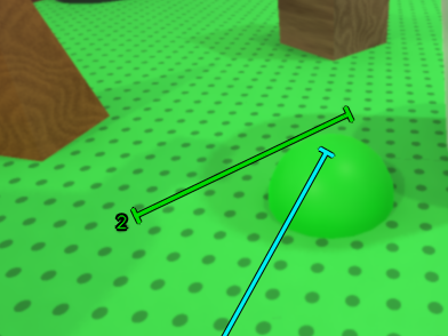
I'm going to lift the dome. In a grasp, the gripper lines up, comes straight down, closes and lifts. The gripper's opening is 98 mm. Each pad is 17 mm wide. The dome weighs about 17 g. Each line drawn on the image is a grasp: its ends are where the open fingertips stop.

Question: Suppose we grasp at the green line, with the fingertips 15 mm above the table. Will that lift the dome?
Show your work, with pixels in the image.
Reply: Open fingertips: (136, 215) and (348, 114)
Way in: clear.
The fingers overlap it by 4 mm from their tips.
They only catch its edge, so the first finger pushes it aside.
Answer: No.
